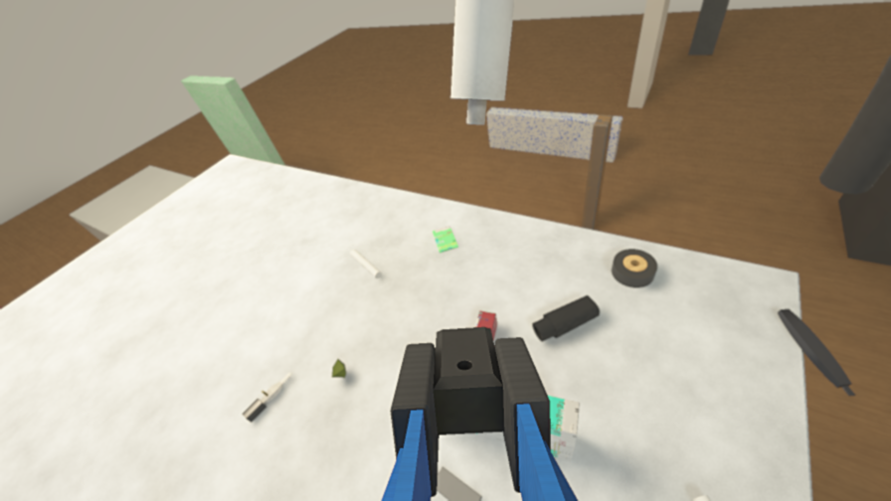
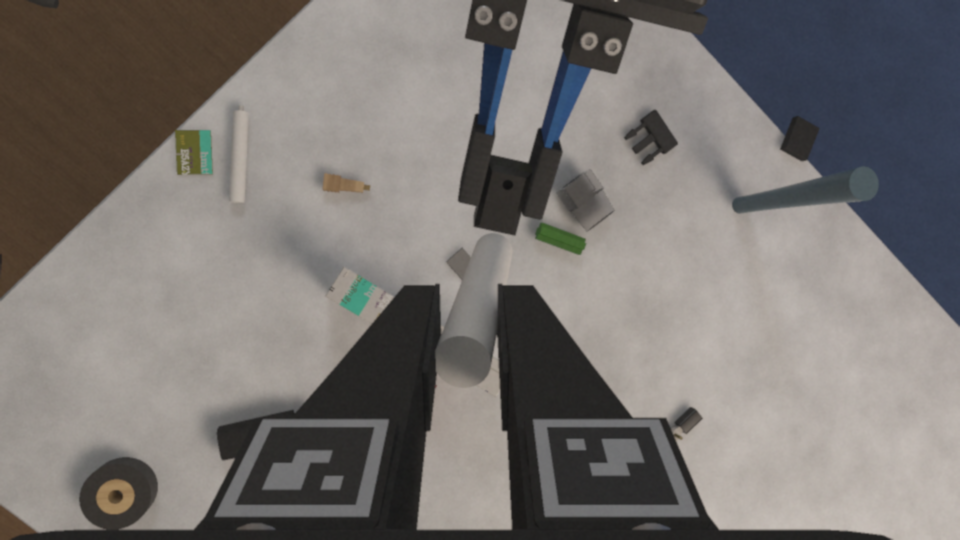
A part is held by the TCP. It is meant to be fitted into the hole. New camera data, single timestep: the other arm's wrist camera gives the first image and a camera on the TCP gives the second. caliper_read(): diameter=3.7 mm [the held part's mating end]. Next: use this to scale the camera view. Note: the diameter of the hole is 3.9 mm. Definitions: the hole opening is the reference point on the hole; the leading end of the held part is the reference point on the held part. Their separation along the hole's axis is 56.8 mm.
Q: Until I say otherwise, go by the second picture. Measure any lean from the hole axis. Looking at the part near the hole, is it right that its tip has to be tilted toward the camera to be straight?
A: Yes
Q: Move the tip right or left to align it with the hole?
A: Right
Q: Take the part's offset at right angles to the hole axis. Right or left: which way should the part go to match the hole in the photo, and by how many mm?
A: Right, 6 mm
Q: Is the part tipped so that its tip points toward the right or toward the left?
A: Its tip points toward the right.
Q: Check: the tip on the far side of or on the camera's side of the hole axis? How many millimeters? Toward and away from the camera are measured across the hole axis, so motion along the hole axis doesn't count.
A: 1 mm to the far side
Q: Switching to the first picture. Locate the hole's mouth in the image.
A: [464, 365]
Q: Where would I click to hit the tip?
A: [475, 124]
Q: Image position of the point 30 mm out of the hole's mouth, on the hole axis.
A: [457, 252]
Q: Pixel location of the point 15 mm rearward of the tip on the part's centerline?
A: [482, 40]
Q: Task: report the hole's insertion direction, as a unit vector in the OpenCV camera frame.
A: [0.07, 0.94, 0.33]
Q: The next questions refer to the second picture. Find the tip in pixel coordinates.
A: [494, 246]
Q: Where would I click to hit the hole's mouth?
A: [507, 185]
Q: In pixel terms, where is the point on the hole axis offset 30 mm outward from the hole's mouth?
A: [511, 211]
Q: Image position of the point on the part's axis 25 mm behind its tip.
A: [486, 276]
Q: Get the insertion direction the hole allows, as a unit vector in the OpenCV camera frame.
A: [0.00, -0.41, 0.91]
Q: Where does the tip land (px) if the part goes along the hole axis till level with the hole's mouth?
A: [491, 188]
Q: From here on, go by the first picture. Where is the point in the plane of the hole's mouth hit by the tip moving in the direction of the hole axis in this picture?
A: [486, 357]
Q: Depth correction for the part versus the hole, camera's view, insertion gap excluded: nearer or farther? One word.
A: nearer
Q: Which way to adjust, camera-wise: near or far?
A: Near.
